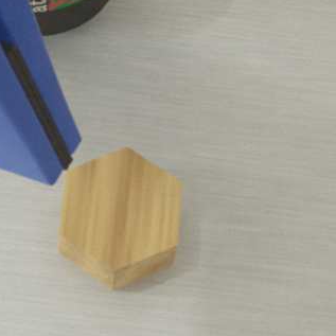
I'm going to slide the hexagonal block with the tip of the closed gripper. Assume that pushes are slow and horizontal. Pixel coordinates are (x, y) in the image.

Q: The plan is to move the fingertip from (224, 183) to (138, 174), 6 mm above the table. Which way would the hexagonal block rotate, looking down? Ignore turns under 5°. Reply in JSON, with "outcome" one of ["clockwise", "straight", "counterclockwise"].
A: {"outcome": "counterclockwise"}
